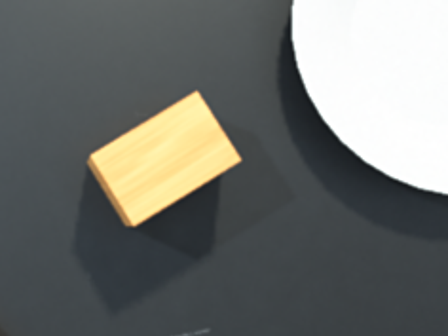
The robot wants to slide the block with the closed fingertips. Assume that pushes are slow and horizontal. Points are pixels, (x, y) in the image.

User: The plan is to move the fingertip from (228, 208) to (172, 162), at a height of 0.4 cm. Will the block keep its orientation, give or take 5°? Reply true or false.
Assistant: false
